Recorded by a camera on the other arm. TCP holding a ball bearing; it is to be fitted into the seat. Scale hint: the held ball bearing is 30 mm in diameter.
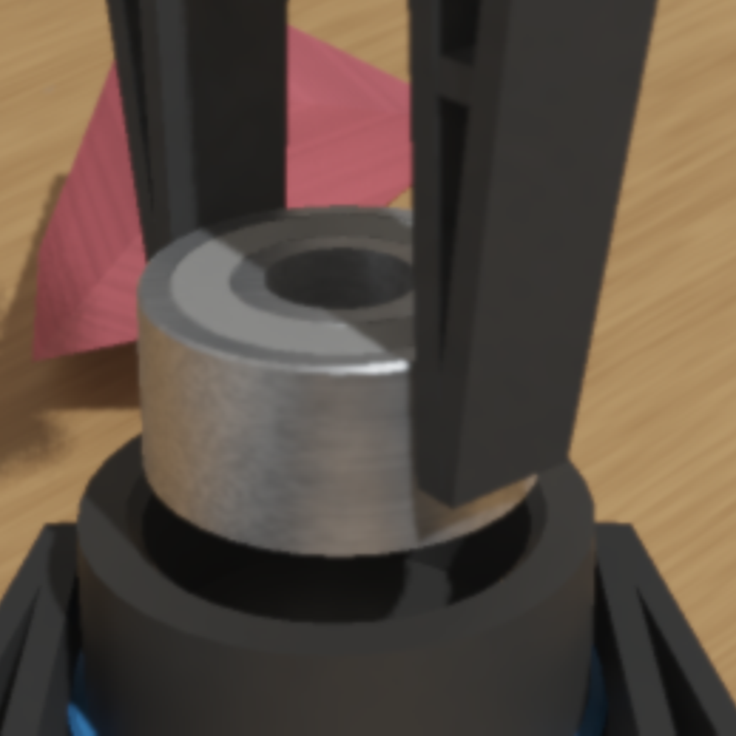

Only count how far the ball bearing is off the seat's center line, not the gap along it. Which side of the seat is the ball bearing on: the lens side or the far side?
the lens side
